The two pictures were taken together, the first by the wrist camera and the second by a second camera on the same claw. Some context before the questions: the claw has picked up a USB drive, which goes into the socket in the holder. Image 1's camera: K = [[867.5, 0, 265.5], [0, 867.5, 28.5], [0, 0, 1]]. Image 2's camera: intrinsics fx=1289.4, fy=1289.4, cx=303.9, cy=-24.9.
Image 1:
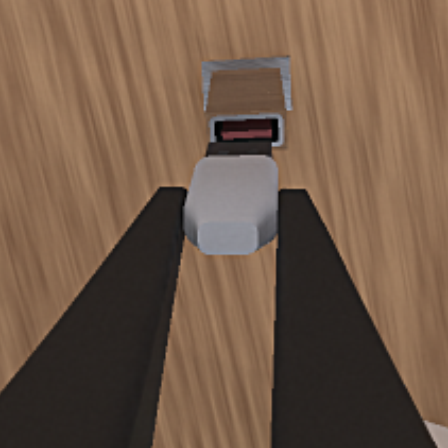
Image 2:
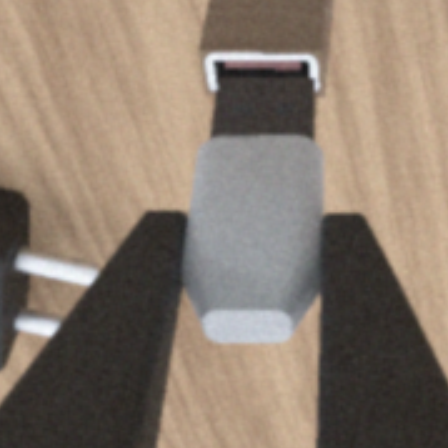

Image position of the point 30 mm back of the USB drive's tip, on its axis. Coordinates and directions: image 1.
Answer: x=230, y=222
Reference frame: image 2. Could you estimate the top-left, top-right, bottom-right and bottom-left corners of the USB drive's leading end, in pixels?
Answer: x=217, y=76, x=315, y=75, x=316, y=102, x=220, y=103
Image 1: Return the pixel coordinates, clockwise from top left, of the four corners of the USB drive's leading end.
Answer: x=207, y=142, x=271, y=140, x=272, y=163, x=209, y=164
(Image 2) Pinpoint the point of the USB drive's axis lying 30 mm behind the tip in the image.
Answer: x=251, y=285
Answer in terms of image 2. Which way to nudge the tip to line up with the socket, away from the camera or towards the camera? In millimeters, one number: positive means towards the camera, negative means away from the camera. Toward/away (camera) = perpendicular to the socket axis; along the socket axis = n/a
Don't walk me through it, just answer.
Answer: -2.6
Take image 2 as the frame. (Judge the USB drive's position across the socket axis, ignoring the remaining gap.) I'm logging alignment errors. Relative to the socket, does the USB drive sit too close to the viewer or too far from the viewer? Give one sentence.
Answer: It sits too close to the viewer.
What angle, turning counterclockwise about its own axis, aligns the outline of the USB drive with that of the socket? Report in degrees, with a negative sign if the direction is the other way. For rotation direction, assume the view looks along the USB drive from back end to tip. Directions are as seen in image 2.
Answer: 1
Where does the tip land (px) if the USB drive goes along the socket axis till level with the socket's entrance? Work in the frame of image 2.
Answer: x=271, y=60
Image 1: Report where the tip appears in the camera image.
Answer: x=240, y=152
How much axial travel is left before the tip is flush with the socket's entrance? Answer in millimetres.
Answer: 5.4 mm
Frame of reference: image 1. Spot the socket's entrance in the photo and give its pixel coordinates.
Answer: x=246, y=131
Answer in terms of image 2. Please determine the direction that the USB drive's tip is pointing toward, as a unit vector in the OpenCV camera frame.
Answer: [0.03, -0.61, 0.79]
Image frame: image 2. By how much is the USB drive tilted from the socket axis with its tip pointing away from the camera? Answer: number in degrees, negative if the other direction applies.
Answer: 2
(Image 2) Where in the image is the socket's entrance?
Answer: x=262, y=73
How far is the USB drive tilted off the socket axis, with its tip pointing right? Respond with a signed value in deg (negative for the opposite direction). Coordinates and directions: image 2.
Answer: -2
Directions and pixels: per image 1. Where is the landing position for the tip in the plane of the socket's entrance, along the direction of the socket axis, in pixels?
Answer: x=240, y=143
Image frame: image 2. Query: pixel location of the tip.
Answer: x=267, y=89
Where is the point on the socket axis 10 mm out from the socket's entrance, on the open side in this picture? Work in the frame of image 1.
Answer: x=246, y=148
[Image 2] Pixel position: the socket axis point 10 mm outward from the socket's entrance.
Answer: x=253, y=130
